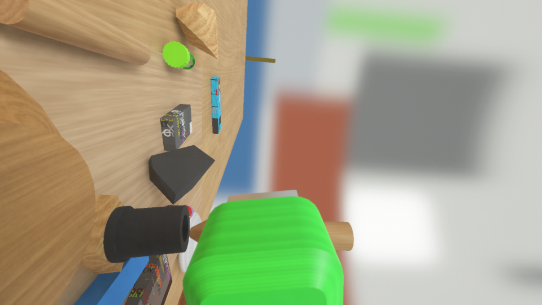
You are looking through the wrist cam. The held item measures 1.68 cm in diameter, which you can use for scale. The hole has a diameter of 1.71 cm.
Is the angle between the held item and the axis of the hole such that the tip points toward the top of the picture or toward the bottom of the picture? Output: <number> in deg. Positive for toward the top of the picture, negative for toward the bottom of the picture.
6

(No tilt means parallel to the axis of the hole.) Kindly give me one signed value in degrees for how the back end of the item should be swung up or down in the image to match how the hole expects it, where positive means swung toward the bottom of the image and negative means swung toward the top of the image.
-6°

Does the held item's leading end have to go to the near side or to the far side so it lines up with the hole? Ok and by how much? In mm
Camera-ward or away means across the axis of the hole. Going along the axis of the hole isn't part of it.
Hard to tell from this view: probably between 10 mm to the far side and 24 mm to the far side. I'd look again from closer, or from another side.

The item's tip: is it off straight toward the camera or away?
Away, by 4°.

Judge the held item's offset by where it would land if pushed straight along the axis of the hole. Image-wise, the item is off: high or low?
Low

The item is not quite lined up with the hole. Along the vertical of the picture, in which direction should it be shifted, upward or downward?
Upward
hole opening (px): [185, 227]
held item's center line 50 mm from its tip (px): [274, 234]
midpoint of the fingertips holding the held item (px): [271, 231]
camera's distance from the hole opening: 16.5 cm
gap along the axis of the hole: 6 mm
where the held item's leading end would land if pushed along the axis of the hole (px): [179, 233]
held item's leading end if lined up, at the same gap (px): [195, 227]
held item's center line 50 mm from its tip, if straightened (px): [273, 225]
